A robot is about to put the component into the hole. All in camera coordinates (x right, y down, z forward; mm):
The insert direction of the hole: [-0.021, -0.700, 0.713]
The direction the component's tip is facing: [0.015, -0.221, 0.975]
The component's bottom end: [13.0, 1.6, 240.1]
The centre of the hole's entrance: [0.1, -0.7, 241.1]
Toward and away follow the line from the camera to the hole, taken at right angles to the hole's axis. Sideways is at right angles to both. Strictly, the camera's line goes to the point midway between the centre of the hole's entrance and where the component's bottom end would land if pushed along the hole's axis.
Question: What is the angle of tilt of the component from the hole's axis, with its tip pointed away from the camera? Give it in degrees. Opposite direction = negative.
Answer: +32
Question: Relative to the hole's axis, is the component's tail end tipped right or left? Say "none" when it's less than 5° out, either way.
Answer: none
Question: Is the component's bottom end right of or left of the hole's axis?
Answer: right
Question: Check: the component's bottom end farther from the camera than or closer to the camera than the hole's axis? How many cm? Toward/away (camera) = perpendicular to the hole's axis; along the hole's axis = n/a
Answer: farther, 0.2 cm
